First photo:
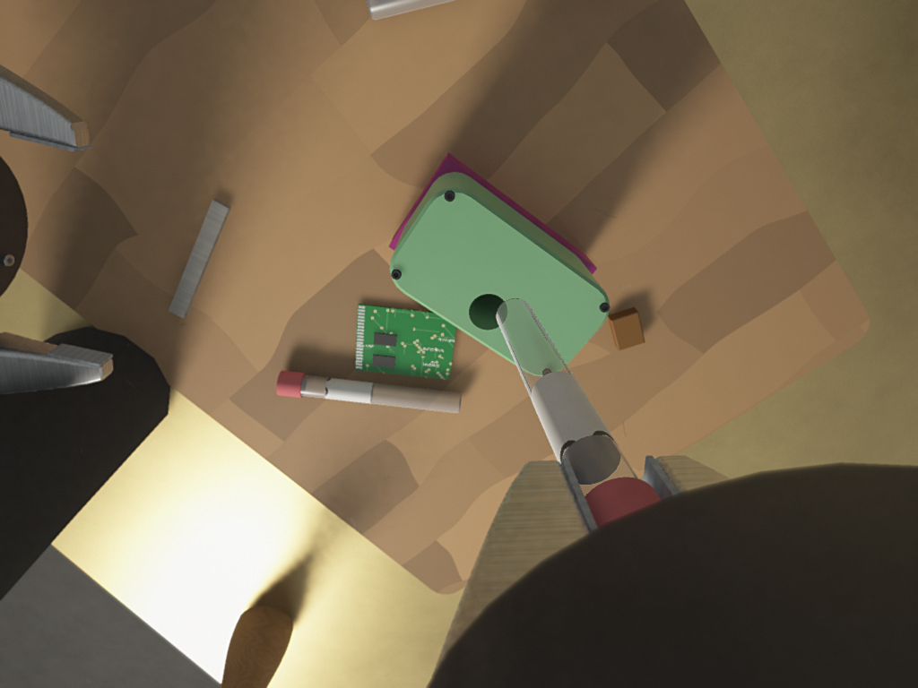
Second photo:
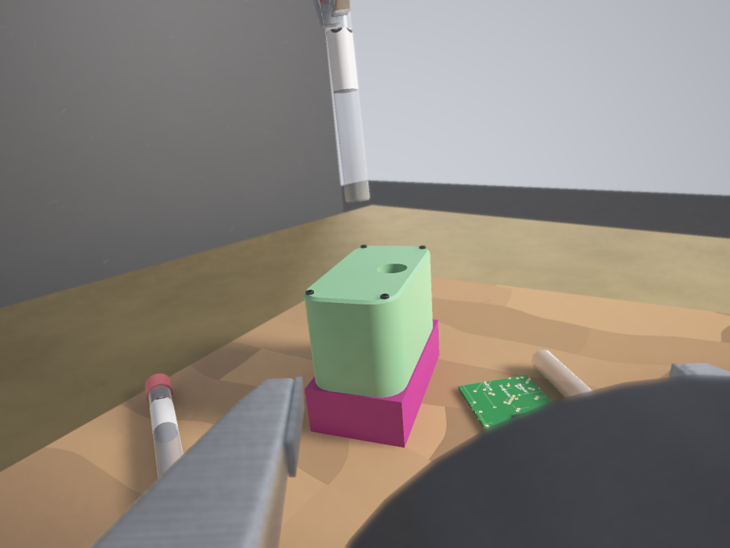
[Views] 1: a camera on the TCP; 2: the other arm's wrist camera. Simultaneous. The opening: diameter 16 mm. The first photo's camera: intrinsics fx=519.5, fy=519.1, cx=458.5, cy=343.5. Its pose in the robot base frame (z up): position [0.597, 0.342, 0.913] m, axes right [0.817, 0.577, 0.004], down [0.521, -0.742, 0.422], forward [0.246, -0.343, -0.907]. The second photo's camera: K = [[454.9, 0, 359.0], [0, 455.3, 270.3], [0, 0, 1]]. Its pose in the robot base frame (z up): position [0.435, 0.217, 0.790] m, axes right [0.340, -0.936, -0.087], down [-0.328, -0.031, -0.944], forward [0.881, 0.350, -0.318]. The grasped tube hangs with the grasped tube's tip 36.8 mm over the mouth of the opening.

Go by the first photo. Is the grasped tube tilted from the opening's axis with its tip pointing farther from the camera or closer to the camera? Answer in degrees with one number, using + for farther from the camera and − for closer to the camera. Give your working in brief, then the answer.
Tip at [513, 314]
50 mm back along its center line: [552, 388]
If it were straight, that would be at [533, 388]
The difference has a component of 3.8 px farther from the camera
At about 3.47 px/mm, that's 3.8 / 3.47 = 1.1 mm
Its tail end leans asin(1.1 / 50) = 1° that way, so its tip points closer to the camera
Final answer: -1

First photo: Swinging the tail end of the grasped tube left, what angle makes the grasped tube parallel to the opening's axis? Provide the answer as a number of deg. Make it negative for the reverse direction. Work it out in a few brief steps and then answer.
Tip at [513, 314]
50 mm back along its center line: [552, 388]
If it were straight, that would be at [533, 388]
The difference has a component of 19.2 px right
At about 4.06 px/mm, that's 19.2 / 4.06 = 4.7 mm
Its tail end leans asin(4.7 / 50) = 5° that way, so its tip points left
Final answer: 5

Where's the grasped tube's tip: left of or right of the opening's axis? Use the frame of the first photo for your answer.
Right

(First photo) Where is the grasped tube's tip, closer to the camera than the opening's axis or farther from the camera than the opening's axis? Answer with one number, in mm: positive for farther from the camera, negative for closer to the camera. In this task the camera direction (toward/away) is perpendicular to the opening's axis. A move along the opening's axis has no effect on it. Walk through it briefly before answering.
The first photo: tip at [513, 314], opening at [488, 312]
The second photo: tip at [357, 200], opening at [392, 268]
Let g be the gap along the axis, d the offset away from the first photo's camera, and s the offset to the right in the first photo
s ≈ 9.0 mm
In the first photo it looks 1.9 mm out along the axis: 0.37 g + 0.93 d - 0.05 s = 1.9
In the second photo it looks 35.4 mm out along the axis: 0.95 g + 0.16 d + 0.27 s = 35.4
Solving: g = 36.7 mm, d = -12.1 mm
Final answer: -12.1

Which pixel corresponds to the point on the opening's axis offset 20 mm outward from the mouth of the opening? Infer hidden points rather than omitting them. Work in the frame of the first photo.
[491, 331]

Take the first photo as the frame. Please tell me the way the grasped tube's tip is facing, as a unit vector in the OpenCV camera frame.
[-0.10, -0.42, 0.90]

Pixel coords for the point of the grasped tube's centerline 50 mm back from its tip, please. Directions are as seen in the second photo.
[346, 96]

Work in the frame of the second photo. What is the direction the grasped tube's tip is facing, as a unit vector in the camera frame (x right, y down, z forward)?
[0.11, 0.97, 0.23]

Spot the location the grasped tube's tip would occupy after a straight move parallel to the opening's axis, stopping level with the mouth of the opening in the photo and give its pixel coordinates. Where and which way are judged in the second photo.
[364, 269]

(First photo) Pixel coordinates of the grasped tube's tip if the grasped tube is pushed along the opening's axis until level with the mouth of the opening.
[504, 280]

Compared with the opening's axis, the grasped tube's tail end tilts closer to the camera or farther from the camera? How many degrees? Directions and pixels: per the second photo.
Farther, 5°

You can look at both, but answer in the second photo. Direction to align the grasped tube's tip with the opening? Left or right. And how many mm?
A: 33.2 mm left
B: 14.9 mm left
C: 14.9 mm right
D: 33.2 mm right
C

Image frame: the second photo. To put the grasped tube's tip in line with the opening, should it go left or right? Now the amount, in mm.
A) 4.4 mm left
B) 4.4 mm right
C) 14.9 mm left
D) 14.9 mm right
D
